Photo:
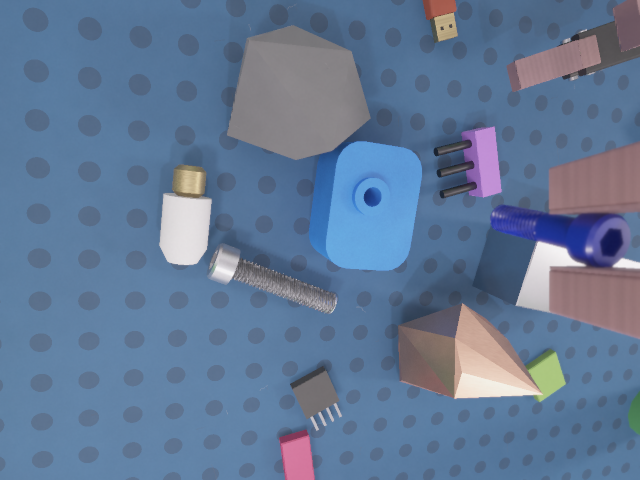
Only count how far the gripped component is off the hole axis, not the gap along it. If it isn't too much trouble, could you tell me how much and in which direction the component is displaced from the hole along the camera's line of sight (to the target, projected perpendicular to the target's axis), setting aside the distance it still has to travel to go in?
2.1 mm away from the camera
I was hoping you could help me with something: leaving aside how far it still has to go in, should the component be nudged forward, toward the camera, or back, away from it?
forward
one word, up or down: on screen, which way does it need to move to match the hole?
down
